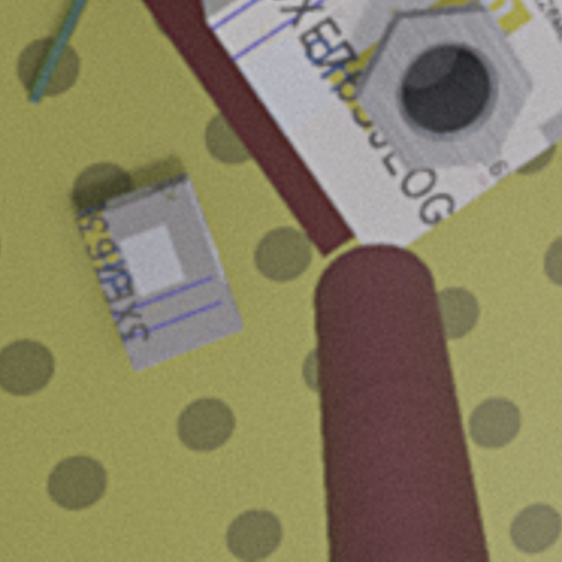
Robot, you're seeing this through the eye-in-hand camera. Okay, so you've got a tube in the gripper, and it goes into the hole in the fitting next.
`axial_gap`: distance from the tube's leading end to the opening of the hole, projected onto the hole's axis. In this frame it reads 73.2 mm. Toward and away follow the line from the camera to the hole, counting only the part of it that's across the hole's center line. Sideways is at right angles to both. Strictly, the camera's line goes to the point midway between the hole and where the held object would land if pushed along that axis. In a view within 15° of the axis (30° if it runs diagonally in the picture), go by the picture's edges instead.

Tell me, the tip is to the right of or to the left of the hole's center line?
Left
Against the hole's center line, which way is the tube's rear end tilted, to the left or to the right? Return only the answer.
Left
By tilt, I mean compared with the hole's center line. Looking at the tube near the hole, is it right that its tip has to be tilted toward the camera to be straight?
No
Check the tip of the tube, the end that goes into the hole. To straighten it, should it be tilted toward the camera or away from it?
Away from it
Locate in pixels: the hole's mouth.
(447, 91)
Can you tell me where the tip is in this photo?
(375, 296)
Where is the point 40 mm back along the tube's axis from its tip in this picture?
(408, 555)
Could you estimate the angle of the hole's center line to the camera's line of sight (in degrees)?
21°
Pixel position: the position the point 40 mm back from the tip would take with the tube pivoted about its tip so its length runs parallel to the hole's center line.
(447, 490)
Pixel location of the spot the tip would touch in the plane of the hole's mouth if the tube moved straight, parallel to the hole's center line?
(303, 104)
